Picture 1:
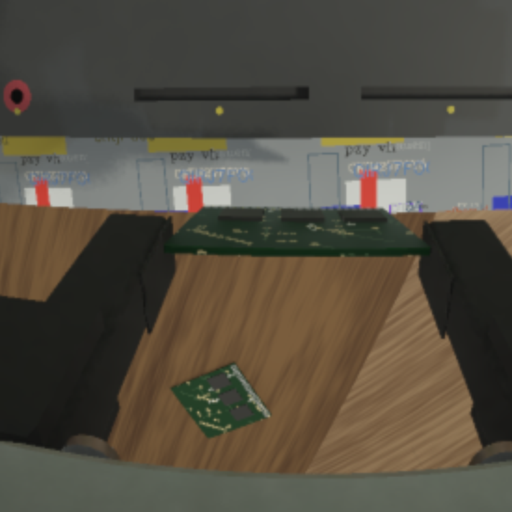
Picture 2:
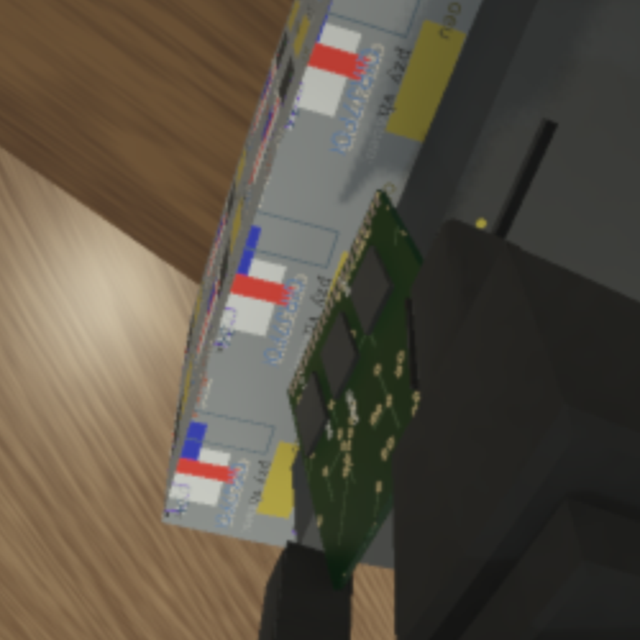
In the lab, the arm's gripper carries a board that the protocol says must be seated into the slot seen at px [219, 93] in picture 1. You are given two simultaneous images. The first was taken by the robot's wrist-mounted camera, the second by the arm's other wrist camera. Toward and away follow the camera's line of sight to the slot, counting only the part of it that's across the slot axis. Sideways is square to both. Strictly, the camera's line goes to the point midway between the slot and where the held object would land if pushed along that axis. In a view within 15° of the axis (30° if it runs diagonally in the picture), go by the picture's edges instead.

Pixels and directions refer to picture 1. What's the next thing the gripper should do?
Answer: Tilt the board's back end 4 deg left and 8 deg down in the image, pivoting on its leading end. Move the board 21 mm left and 30 mm up in the image. Then slide it straight in.
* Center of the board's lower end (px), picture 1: (293, 210)
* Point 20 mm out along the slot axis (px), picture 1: (203, 100)
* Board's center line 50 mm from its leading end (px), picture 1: (297, 251)
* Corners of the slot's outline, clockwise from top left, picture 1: (133, 88), (309, 86), (309, 99), (134, 101)
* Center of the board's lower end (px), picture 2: (332, 297)
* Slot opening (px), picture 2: (500, 229)
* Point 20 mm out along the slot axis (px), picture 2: (530, 270)
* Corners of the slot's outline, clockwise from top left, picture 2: (542, 117), (558, 123), (460, 333), (445, 328)
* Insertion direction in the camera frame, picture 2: [-0.11, -0.54, 0.83]
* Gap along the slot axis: 10 mm
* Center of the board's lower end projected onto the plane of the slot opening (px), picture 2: (328, 275)
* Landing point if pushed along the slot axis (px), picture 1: (295, 200)
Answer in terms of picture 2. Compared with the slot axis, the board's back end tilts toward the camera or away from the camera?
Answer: Away
